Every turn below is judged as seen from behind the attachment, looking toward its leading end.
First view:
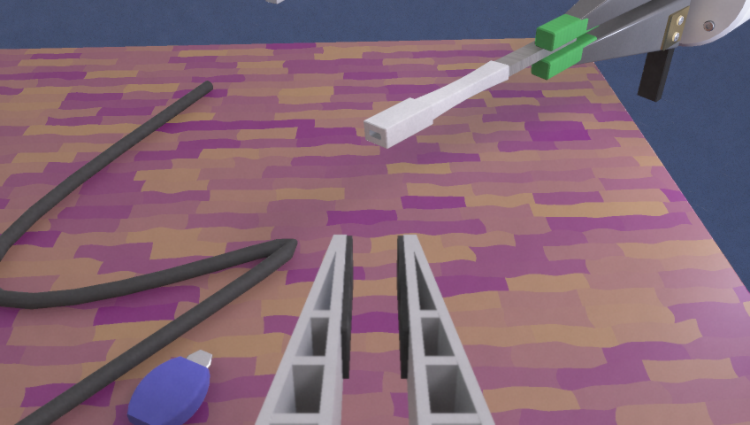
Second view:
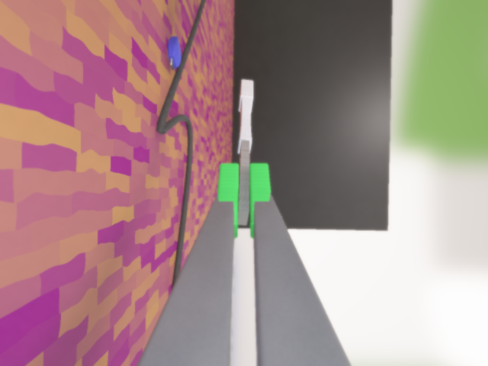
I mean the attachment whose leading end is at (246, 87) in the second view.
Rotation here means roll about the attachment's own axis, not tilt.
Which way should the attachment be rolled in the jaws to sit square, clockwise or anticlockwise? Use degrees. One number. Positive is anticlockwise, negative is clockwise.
6
